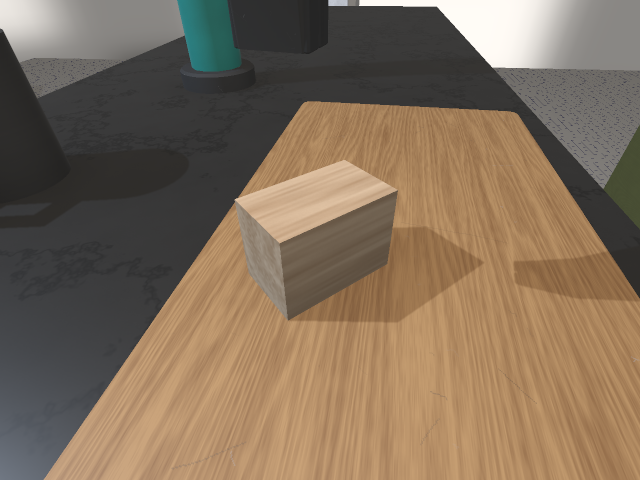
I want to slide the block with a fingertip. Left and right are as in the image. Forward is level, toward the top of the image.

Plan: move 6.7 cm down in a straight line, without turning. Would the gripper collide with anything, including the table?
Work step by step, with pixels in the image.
Path of the gripper's tip: [281, 46] to [294, 218]
Height above the table: 10.5 cm to 3.8 cm
After 6.1 cm, a finger hits the block at [259, 209].
Answer: Yes
